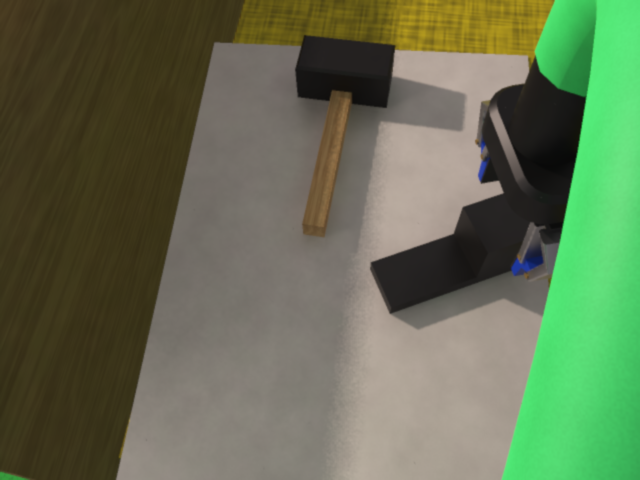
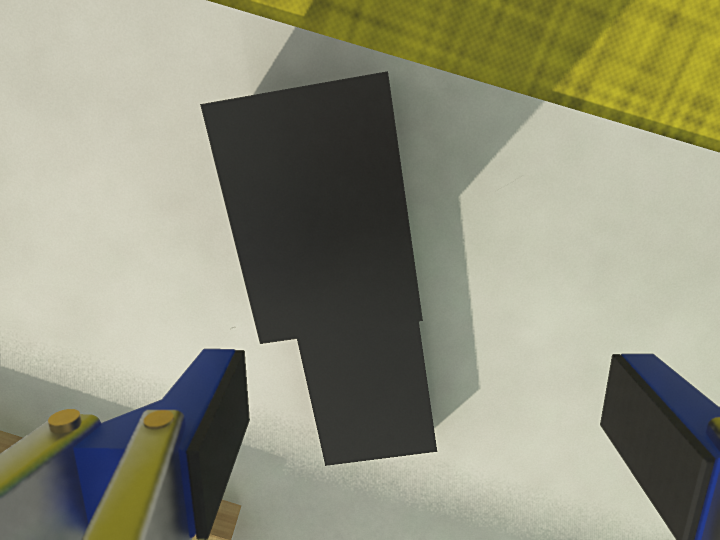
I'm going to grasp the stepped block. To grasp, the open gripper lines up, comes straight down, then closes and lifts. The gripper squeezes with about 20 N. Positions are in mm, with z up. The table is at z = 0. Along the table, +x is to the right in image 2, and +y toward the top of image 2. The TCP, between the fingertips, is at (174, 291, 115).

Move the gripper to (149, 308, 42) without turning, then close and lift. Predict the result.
It's held firmly, and lifts cleanly.
